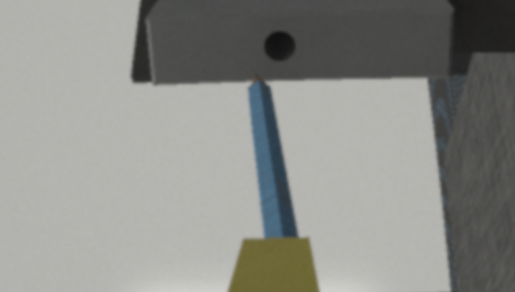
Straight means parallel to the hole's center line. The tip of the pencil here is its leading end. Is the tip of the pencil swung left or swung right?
It's swung left.

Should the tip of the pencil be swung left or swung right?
It should be swung right.

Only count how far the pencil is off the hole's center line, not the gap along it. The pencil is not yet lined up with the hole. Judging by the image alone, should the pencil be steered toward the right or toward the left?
Toward the right

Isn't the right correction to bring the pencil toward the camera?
Yes

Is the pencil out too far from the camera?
Yes

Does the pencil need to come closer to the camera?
Yes.
